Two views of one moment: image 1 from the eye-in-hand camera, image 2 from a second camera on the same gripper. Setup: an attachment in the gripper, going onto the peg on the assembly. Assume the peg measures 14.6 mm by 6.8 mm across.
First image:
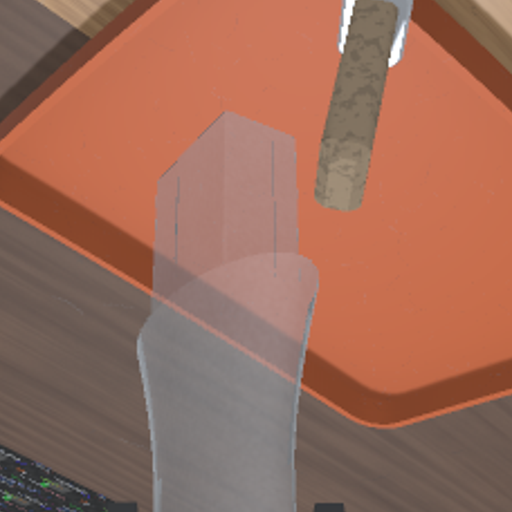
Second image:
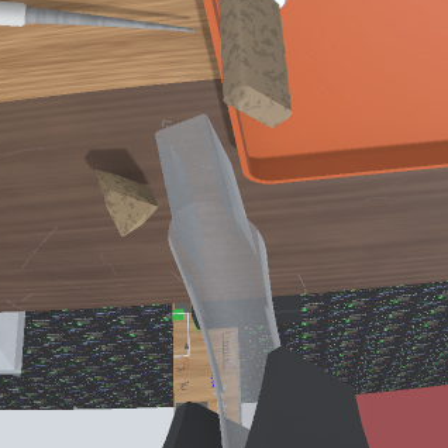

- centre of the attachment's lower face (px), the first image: (224, 159)
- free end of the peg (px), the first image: (339, 184)
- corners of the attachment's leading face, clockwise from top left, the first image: (225, 107), (297, 136), (223, 204), (155, 181)
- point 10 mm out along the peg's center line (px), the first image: (327, 240)
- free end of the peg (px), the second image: (258, 113)
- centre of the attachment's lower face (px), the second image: (194, 149)
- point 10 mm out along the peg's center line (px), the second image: (262, 156)
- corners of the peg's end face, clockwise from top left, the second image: (232, 106), (244, 98), (284, 120), (272, 128)
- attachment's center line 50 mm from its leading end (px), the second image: (251, 374)
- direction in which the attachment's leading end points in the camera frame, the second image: [-0.22, -0.80, 0.56]
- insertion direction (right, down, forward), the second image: [-0.04, -0.88, 0.48]
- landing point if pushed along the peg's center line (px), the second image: (194, 142)
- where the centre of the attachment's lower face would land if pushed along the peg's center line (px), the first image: (227, 150)

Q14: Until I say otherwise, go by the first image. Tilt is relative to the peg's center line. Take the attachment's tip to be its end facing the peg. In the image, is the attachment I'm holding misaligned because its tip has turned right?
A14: No

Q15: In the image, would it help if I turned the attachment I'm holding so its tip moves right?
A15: Yes

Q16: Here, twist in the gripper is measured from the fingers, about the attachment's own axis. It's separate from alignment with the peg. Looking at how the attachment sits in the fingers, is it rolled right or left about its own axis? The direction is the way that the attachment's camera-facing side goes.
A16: right

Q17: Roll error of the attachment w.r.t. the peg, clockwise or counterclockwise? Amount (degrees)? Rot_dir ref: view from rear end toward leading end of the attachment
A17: clockwise, 31.0 degrees

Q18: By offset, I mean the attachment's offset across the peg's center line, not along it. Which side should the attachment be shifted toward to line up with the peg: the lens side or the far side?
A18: the far side

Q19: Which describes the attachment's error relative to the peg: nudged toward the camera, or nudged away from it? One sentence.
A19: It's nudged toward the camera.

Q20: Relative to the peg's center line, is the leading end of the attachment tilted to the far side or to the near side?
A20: near side

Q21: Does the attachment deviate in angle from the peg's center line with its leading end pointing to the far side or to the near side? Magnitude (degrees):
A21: near side, 1.8 degrees

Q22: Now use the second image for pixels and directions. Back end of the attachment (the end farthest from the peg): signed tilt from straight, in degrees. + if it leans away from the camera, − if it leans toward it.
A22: -6.4°

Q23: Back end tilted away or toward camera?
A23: toward

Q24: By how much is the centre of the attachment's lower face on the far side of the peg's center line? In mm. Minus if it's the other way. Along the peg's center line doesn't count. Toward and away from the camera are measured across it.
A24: 9.0

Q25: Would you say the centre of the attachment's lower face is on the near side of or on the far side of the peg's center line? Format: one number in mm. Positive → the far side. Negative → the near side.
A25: 9.0
